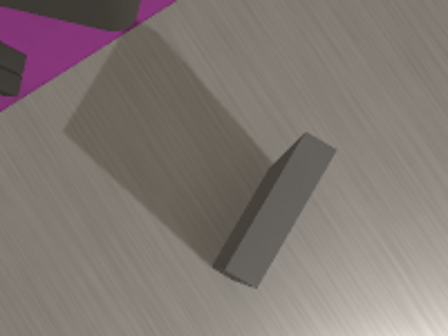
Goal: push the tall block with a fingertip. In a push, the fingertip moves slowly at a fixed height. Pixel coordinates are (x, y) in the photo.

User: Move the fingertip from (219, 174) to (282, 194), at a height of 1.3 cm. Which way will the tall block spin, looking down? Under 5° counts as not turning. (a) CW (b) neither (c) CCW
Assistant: a
